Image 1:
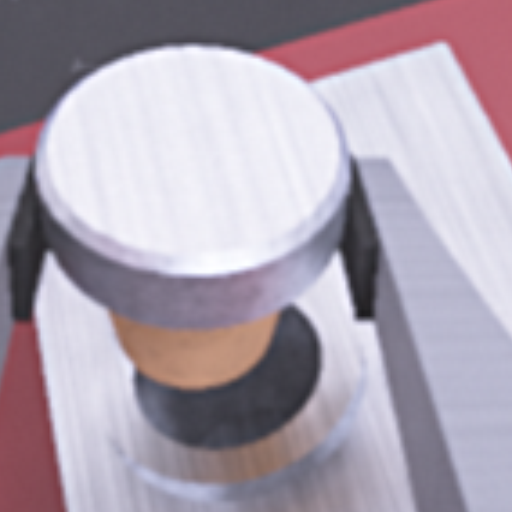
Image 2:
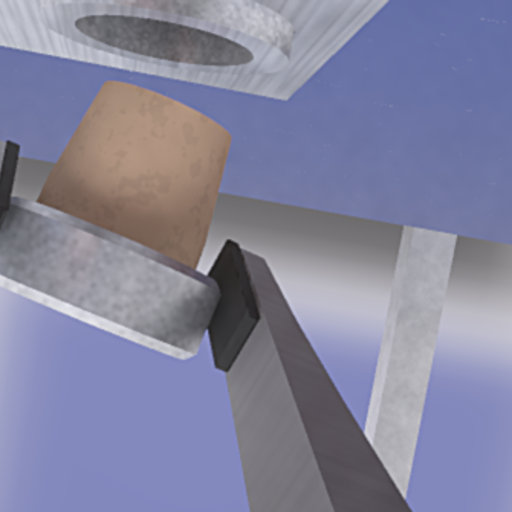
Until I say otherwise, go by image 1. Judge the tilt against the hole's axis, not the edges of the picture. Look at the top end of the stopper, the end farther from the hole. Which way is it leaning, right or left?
Right

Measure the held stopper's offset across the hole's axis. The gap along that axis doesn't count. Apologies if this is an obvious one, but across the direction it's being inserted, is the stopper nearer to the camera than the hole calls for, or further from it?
further

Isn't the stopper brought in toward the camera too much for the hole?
No

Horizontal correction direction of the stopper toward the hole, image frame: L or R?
R
